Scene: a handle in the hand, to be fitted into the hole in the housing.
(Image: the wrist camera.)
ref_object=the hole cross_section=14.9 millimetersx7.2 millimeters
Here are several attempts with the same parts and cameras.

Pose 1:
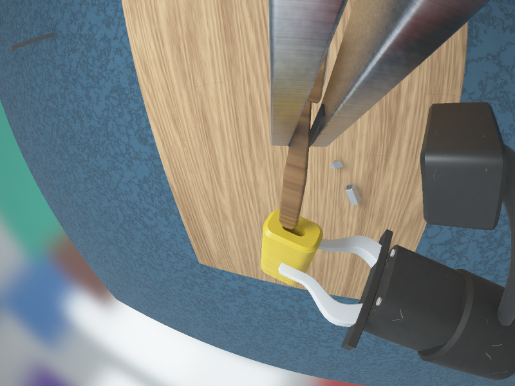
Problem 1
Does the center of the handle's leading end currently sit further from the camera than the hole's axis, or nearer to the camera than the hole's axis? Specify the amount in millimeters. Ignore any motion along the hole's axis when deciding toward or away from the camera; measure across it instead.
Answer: nearer, 1.4 mm
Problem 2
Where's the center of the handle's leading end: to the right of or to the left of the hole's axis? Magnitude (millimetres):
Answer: left, 4.0 mm
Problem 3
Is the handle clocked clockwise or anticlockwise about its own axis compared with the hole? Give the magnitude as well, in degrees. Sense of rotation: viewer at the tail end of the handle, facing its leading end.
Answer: anticlockwise, 3°
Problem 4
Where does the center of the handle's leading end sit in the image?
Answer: (287, 226)
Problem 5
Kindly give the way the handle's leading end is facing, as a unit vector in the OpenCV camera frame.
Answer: [0.00, 0.68, 0.74]

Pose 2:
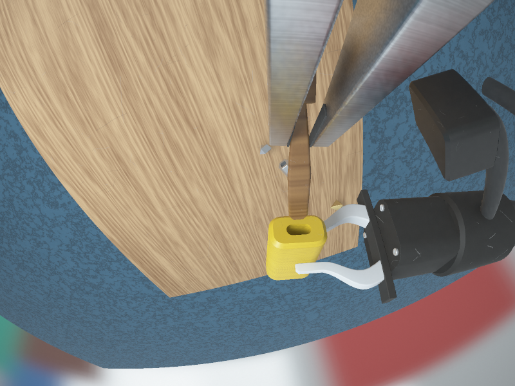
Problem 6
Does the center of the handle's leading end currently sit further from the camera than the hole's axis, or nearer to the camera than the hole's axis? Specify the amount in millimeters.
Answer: further, 4.4 mm
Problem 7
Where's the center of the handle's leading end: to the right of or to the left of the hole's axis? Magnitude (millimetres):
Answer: left, 2.1 mm
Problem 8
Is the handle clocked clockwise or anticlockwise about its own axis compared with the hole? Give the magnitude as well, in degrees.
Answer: clockwise, 3°
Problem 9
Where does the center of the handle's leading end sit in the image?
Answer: (298, 218)
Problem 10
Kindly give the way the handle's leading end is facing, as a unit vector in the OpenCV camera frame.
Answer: [0.11, 0.60, 0.79]
